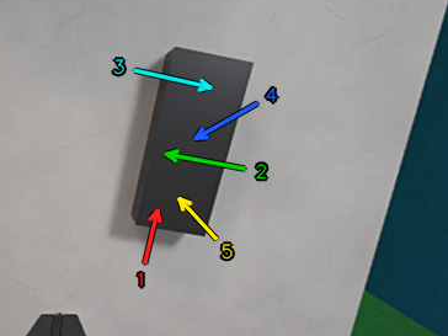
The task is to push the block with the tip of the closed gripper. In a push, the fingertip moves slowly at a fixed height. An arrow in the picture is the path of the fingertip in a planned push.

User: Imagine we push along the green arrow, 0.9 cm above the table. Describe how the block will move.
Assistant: It slides, and turns clockwise by about 35° (seen from above).
